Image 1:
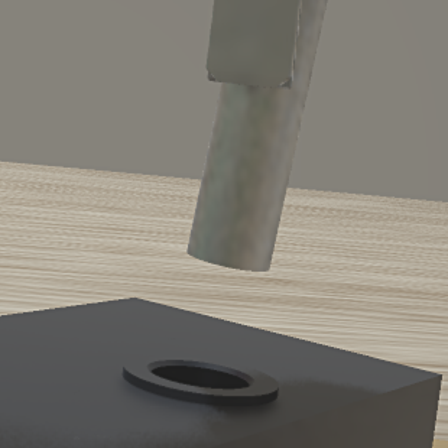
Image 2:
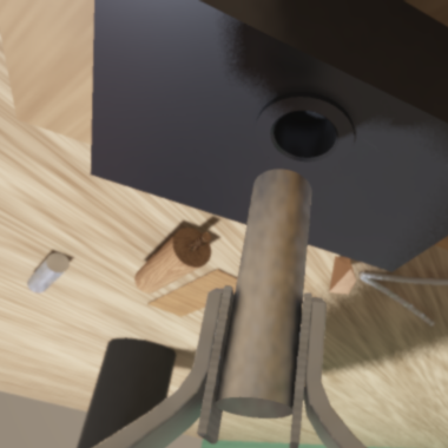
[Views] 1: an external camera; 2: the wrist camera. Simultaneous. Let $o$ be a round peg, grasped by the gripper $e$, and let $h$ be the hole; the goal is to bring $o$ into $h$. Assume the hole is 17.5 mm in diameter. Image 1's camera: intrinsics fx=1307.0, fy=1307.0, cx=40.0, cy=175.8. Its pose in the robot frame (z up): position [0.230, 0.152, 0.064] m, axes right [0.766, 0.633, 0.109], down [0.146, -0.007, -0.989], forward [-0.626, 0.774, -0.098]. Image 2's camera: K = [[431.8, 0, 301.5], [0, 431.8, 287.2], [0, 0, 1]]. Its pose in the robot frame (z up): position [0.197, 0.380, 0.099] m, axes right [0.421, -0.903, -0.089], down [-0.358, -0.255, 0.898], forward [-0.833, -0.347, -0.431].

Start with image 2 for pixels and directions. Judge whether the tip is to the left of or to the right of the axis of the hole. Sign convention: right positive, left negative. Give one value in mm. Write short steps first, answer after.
Tip at [282, 190], hole at [304, 137]
Gap along the axis ≈ 20.2 mm
Pushed straight in, it lands at [290, 131]
Its miss has a component of 14.5 px left
Scale that way ≈ 3.63 px/mm
Offset = 14.5 / 3.63 = 4.0 mm
=> -4.0

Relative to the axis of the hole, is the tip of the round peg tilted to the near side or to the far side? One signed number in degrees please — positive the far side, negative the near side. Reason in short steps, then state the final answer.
Tip at [282, 190]
50 mm back along its center line: [258, 381]
If it were straight, that would be at [256, 386]
The difference has a component of 4.7 px to the near side
At about 1.1 px/mm, that's 4.7 / 1.1 = 4.3 mm
Its back end leans asin(4.3 / 50) = 5° that way, so its tip points to the far side
=> +5

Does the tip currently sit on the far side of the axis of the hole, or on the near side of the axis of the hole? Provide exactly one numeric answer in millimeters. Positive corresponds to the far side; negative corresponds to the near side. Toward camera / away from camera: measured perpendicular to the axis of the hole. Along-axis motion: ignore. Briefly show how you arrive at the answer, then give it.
Image 2: tip at [282, 190], hole at [304, 137]
Image 1: tip at [227, 260], hole at [200, 374]
Let g be the gap along the axis, d the offset away from image 2's camera, and s the offset to the right in image 2
s ≈ -4.0 mm
In image 2 it looks 13.3 mm out along the axis: 0.71 g + 0.7 d + 0.02 s = 13.3
In image 1 it looks 2.3 mm across the axis (right is positive): -0.98 d - 0.2 s = 2.3
Solving: g = 20.4 mm, d = -1.5 mm
=> -1.5
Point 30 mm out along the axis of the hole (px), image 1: [221, 206]
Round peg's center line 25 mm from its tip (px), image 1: [257, 122]
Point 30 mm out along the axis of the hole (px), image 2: [294, 228]
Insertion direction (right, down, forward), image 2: [0.09, -0.90, 0.43]
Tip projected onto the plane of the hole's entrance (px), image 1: [214, 371]

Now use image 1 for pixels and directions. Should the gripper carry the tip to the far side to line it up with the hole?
No

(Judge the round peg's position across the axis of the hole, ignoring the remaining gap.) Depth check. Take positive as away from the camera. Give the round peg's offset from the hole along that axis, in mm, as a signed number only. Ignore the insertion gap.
+3.6

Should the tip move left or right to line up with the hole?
Left
